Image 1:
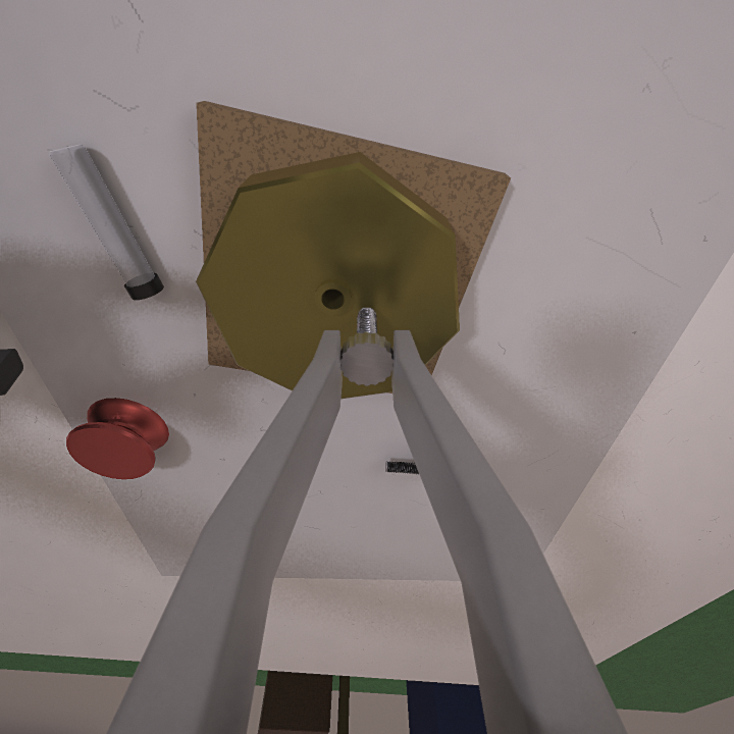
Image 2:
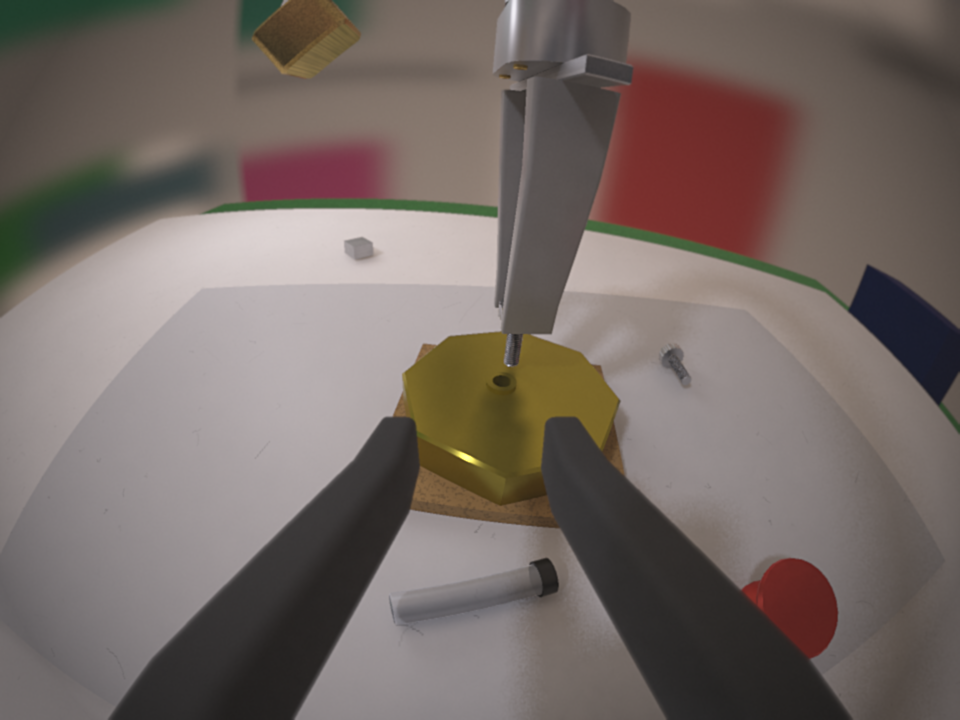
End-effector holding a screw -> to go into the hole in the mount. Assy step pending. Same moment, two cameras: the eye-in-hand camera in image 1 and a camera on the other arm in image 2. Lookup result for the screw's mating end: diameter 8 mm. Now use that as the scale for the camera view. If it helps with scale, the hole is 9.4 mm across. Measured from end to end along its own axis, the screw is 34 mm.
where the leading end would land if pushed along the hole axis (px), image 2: (510, 364)
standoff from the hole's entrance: 1.1 mm
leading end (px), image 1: (366, 315)
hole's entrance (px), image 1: (332, 299)
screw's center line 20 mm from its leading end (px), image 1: (366, 342)
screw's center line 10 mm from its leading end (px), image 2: (513, 346)

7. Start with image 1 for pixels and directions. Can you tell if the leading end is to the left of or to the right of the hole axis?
right

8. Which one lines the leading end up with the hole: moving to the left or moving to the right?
left
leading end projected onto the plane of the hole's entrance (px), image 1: (366, 313)
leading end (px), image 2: (511, 362)

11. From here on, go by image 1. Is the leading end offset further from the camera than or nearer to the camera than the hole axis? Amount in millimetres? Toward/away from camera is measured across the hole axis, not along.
further, 5.6 mm

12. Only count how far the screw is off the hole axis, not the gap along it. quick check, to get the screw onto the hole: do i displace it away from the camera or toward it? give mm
toward the camera, 5.6 mm

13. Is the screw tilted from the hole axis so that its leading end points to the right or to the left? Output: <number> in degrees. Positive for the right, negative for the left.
0

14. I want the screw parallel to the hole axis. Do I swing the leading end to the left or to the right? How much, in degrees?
0 degrees
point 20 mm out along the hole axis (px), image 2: (506, 347)
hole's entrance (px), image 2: (501, 381)

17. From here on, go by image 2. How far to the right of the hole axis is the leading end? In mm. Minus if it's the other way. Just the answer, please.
3.4

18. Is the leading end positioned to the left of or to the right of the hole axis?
right
